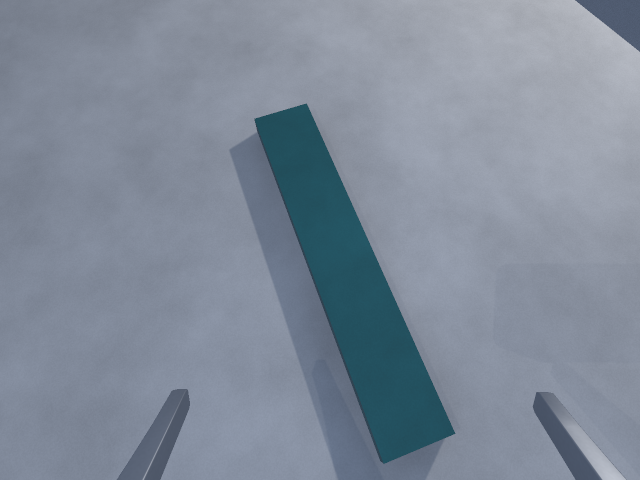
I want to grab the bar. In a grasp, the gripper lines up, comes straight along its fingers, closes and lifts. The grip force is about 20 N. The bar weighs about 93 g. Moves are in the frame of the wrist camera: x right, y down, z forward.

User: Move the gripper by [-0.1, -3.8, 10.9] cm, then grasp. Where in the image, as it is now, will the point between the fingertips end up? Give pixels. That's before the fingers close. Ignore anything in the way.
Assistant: [339, 252]

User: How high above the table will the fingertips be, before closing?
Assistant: 1.5 cm

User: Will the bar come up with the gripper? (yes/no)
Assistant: no
